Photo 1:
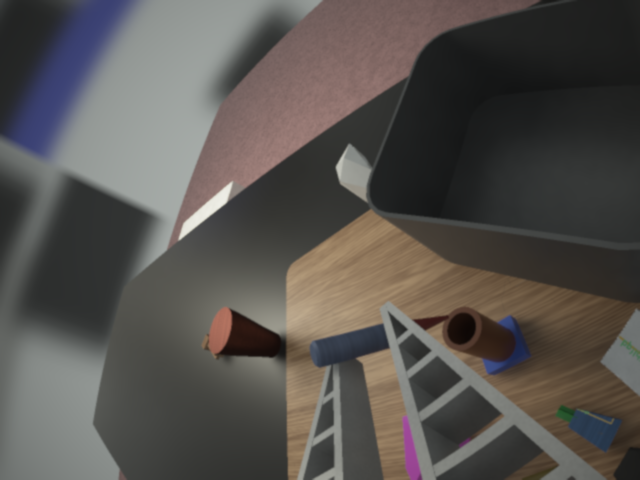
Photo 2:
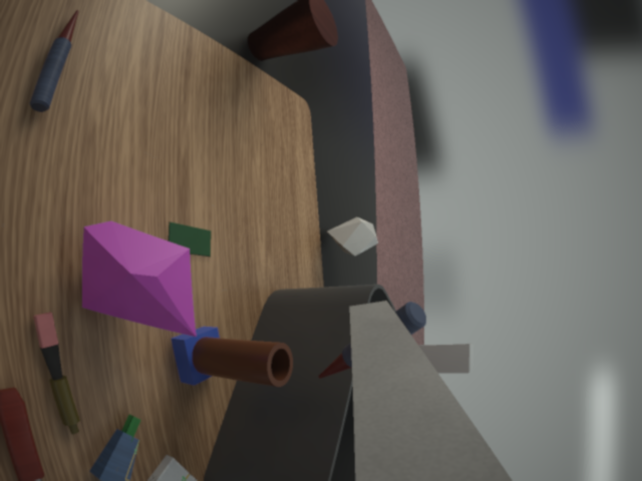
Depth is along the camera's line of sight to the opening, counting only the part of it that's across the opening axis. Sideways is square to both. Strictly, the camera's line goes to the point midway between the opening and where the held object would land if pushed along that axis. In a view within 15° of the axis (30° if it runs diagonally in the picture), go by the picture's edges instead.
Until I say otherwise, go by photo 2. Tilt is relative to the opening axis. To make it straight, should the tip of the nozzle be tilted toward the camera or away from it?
The tip should be tilted 27° toward the camera.

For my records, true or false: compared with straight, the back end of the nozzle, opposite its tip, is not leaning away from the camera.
True

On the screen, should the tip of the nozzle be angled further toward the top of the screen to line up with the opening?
Yes

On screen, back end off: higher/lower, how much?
Higher, 23°

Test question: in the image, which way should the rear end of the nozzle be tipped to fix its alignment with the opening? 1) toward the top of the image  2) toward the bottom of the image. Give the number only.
2

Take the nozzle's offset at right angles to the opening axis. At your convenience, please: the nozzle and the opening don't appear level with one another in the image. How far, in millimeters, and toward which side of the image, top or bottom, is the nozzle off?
Toward the bottom, 4 mm
